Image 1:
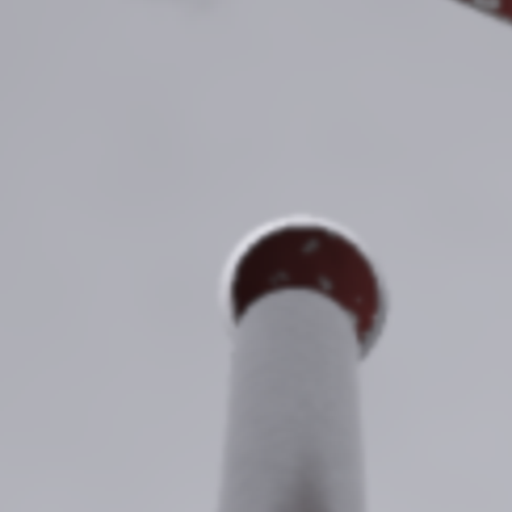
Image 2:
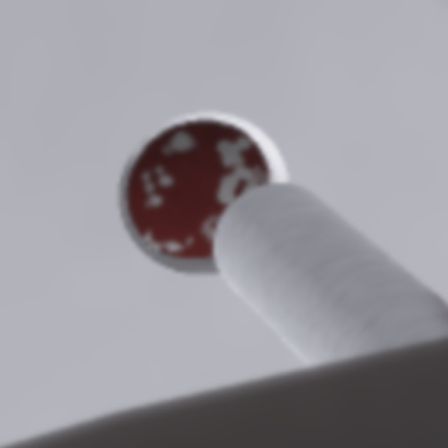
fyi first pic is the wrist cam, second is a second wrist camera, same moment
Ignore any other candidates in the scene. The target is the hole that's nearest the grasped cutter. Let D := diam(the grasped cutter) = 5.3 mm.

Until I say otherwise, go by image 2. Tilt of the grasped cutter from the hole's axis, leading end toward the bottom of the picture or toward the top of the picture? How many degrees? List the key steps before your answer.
Leading end at [272, 238]
10 mm back along its center line: [347, 307]
If it were straight, that would be at [339, 292]
The difference has a component of 16.1 px toward the bottom of the picture
At about 24.26 px/mm, that's 16.1 / 24.26 = 0.7 mm
Its back end leans asin(0.7 / 10) = 4° that way, so its leading end points toward the top of the picture
=> 4° up
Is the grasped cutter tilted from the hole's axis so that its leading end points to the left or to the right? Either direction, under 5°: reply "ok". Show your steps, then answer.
Leading end at [272, 238]
10 mm back along its center line: [347, 307]
If it were straight, that would be at [339, 292]
The difference has a component of 6.7 px to the right
At about 25.21 px/mm, that's 6.7 / 25.21 = 0.3 mm
Its back end leans asin(0.3 / 10) = 2° that way, so its leading end points to the left
=> ok
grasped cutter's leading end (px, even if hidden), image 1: [295, 347]
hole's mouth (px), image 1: [303, 300]
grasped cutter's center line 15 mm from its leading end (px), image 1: [293, 459]
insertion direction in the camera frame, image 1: [0.08, -0.40, 0.91]
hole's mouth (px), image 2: [205, 194]
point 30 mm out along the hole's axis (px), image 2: [411, 362]
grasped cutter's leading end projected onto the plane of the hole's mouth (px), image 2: [218, 195]
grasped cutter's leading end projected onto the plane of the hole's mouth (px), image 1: [310, 289]
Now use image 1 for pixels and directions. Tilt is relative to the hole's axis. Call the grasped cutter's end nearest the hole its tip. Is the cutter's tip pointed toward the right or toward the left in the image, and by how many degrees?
Toward the left, 4°
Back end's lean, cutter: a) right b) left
a
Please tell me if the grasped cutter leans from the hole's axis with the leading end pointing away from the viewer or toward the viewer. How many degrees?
1° away
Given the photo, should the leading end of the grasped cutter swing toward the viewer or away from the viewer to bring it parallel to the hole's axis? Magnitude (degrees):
1° toward
